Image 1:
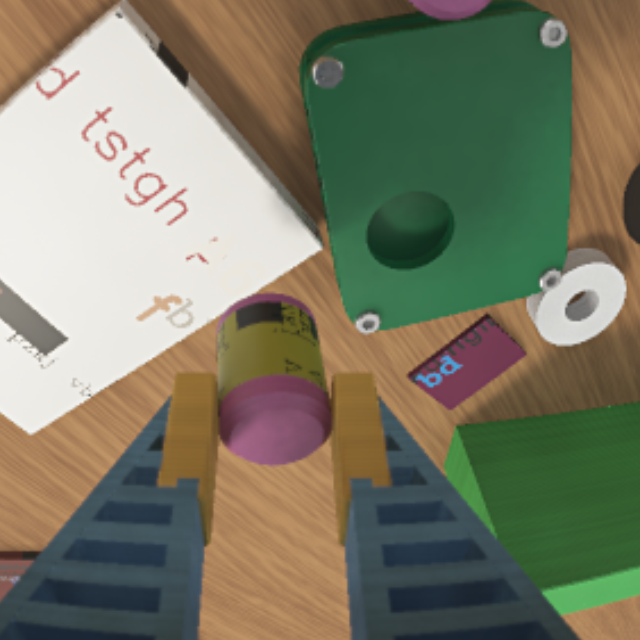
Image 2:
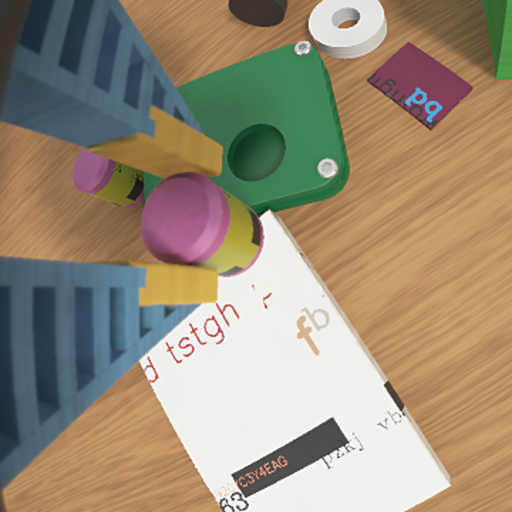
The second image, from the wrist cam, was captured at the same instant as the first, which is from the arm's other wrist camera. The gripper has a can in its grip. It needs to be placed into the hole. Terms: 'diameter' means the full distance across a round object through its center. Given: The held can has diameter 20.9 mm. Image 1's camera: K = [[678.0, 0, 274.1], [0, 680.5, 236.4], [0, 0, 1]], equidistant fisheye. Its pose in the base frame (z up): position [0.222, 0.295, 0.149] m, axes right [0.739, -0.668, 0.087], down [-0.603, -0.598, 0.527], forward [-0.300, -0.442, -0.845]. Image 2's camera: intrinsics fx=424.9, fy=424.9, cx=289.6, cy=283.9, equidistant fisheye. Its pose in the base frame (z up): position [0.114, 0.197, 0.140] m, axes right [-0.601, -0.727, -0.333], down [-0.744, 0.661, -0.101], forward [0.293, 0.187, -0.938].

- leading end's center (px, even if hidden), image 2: (231, 240)
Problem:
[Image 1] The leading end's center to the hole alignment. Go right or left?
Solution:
right
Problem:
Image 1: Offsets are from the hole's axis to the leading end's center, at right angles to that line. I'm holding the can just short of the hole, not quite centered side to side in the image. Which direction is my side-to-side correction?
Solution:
Rightward.
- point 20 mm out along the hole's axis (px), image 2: (230, 128)
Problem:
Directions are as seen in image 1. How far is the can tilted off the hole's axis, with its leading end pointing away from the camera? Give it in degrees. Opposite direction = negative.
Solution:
-3
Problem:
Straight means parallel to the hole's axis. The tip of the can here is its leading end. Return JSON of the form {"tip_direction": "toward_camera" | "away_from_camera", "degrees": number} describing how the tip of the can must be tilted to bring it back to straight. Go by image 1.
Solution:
{"tip_direction": "away_from_camera", "degrees": 3}
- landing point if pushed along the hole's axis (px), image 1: (258, 259)
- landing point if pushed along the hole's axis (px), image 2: (265, 255)
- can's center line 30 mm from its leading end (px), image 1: (277, 437)
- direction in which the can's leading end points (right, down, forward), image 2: [0.27, 0.09, 0.96]
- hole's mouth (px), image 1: (411, 231)
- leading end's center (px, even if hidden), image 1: (266, 324)
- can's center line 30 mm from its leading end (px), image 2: (175, 215)
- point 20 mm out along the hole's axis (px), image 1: (433, 279)
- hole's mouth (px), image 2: (255, 151)
